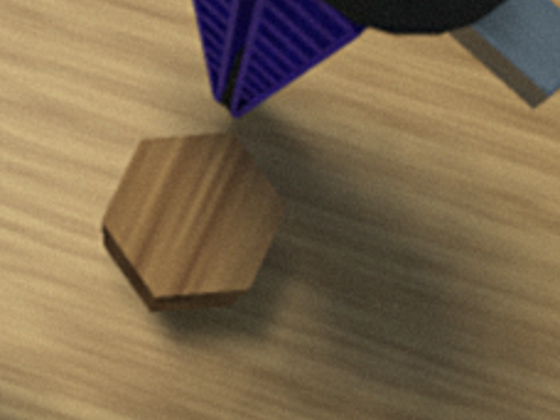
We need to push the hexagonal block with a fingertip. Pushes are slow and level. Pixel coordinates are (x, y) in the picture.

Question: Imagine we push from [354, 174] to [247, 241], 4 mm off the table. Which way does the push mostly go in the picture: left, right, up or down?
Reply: left

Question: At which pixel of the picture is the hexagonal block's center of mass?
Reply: [188, 227]

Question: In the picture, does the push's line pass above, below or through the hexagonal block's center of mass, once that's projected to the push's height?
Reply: Below it

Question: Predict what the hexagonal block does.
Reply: It slides, and turns clockwise by about 10° (seen from above).
